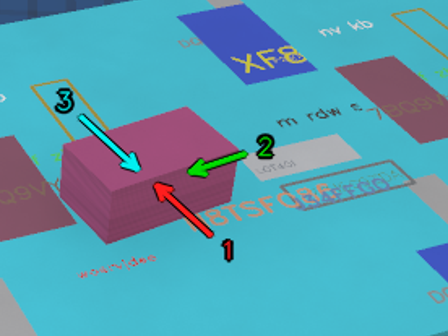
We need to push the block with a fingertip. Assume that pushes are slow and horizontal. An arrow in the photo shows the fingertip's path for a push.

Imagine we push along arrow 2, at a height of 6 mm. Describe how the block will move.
It slides along with almost no turn.

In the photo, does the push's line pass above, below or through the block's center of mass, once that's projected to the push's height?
Through it

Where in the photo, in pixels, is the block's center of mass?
(147, 173)

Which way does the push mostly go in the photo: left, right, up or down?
left

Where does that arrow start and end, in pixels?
From (244, 154) to (191, 171)
